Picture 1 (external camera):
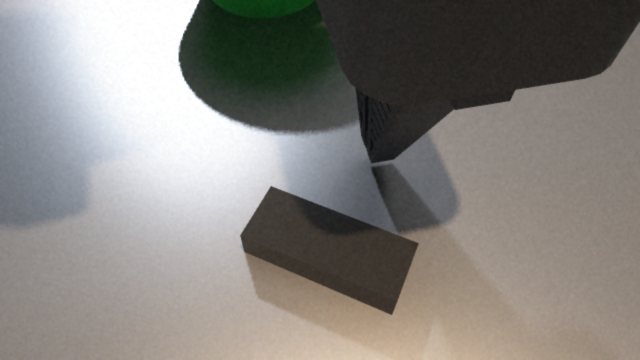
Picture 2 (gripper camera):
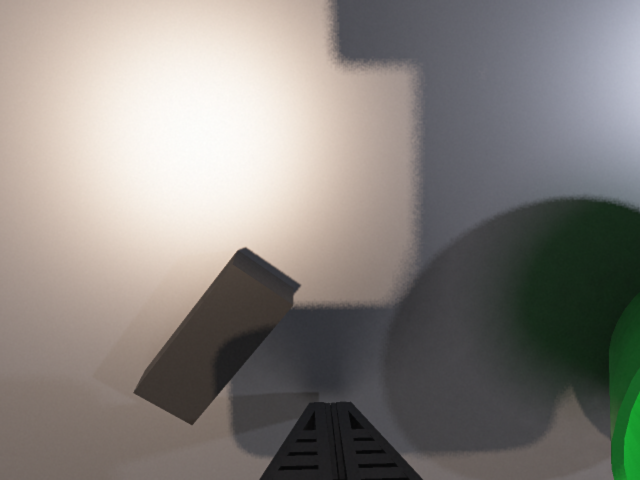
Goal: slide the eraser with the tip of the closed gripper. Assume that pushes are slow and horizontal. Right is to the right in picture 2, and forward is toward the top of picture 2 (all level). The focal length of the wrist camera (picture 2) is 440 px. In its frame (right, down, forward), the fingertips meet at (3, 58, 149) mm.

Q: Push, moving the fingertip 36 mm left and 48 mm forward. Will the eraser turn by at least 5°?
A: Yes.
